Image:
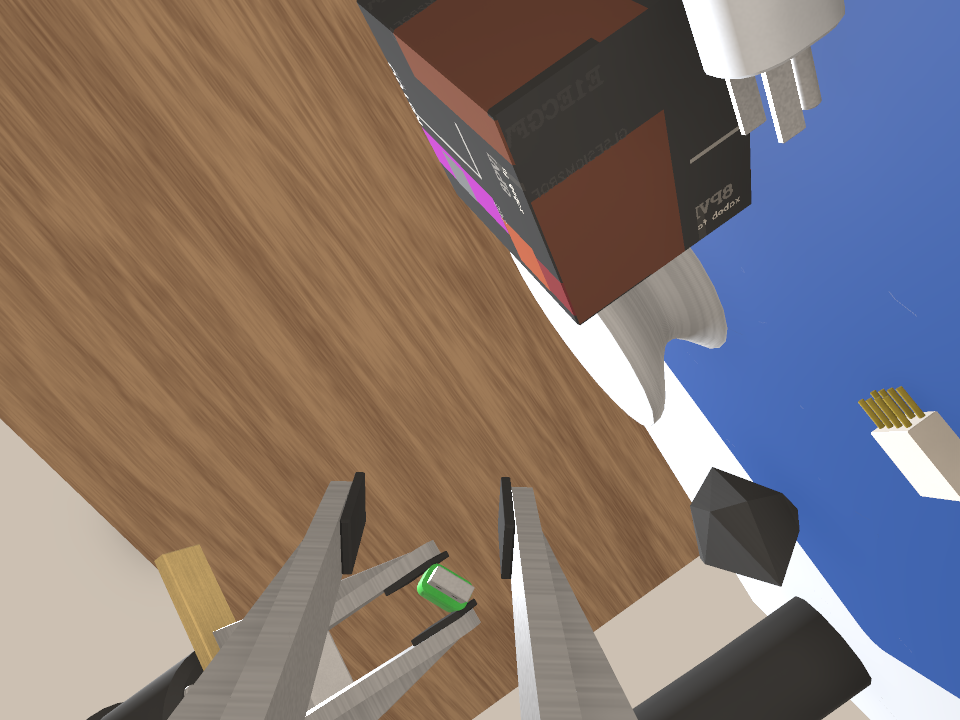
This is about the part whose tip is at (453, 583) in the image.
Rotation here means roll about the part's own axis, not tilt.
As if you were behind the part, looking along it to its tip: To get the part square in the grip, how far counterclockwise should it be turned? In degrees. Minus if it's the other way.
29

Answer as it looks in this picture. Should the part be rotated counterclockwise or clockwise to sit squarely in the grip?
clockwise

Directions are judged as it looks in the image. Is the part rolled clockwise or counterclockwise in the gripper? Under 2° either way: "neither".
counterclockwise
